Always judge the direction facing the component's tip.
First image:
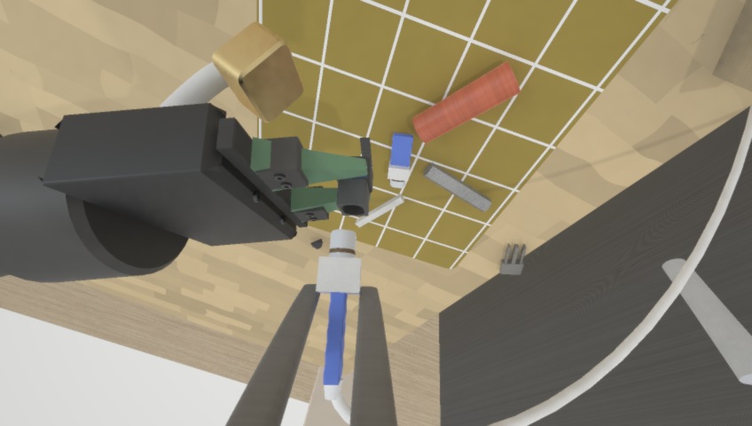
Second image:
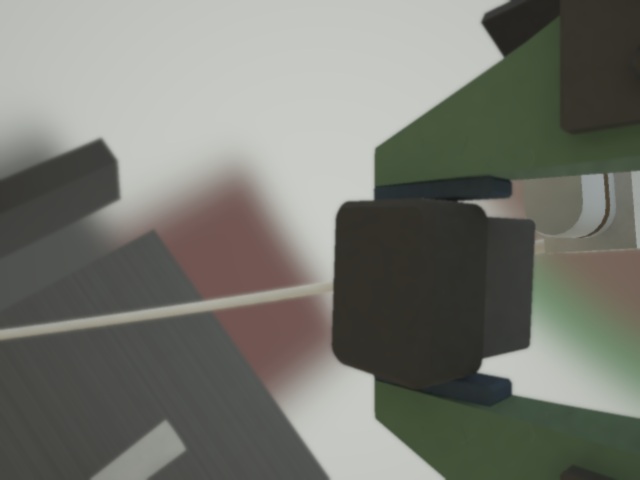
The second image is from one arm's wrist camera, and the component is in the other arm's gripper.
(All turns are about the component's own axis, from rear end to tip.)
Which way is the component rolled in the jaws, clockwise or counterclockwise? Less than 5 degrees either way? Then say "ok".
ok
